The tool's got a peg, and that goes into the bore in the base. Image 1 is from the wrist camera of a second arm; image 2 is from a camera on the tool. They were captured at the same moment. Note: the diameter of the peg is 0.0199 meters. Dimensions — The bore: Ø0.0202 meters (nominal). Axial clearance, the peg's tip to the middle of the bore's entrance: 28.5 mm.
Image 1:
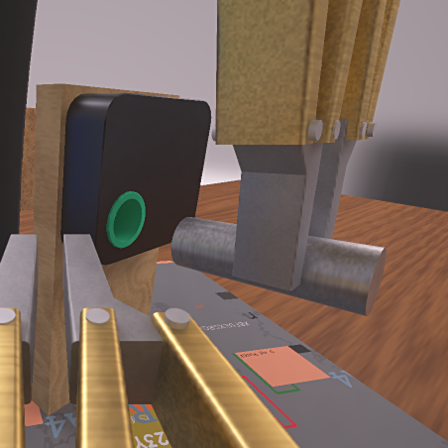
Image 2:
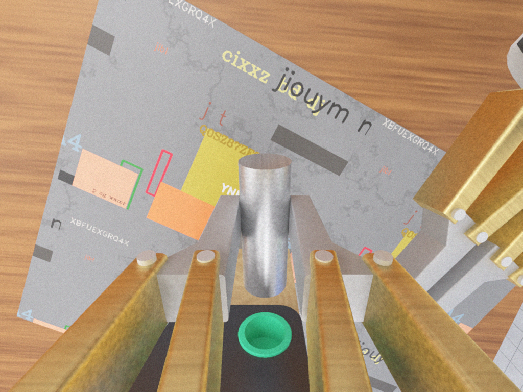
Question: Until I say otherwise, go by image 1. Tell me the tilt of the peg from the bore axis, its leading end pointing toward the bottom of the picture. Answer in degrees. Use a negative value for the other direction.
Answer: 5
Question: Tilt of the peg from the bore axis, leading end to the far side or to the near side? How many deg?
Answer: 2° to the far side
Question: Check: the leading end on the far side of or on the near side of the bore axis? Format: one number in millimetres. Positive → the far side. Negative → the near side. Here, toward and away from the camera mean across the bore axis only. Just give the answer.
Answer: 1
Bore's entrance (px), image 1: (128, 220)
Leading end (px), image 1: (185, 241)
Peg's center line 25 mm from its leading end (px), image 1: (251, 255)
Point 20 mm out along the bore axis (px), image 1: (166, 232)
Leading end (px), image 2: (264, 281)
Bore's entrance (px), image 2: (264, 331)
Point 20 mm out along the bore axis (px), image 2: (264, 298)
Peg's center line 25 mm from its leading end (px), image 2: (264, 235)
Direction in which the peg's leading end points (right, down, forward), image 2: [0.00, 0.91, 0.42]
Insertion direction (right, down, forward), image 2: [0.00, 0.94, 0.34]
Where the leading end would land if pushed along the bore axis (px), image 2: (264, 328)
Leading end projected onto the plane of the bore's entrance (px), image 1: (127, 223)
